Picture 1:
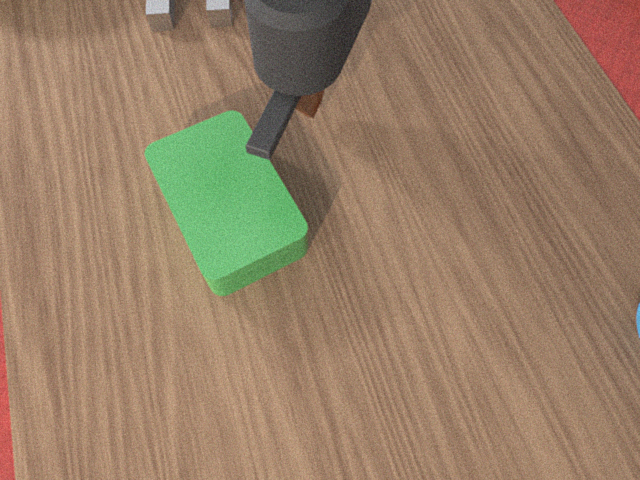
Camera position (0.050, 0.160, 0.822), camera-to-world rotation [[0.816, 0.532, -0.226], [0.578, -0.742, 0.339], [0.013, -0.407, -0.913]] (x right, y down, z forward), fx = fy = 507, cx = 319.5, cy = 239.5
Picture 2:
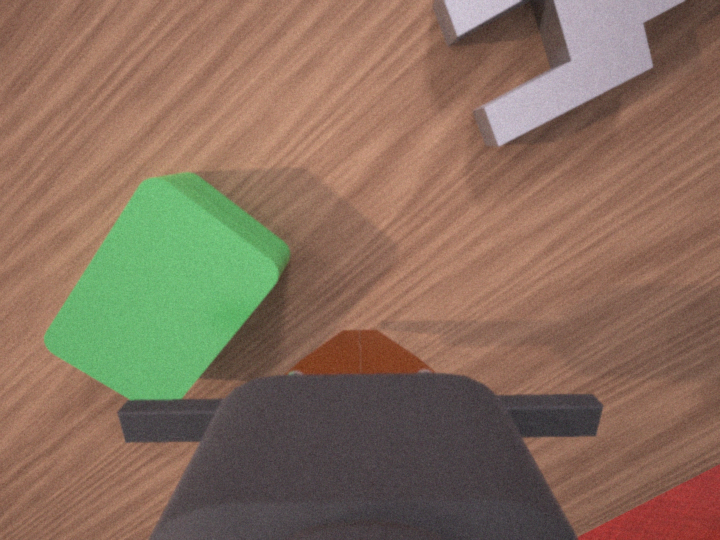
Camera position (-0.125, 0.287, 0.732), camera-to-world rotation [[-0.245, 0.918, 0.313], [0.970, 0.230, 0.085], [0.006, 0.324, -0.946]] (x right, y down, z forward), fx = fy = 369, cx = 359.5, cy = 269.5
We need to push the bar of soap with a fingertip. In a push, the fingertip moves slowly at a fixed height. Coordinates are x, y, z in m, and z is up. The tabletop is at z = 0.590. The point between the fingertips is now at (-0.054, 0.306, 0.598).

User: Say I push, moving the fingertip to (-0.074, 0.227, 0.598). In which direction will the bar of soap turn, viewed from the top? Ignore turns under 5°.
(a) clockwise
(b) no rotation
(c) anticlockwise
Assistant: c

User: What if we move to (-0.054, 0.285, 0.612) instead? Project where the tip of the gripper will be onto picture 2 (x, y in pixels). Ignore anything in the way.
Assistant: (304, 339)

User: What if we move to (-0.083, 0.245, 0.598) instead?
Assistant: (219, 228)
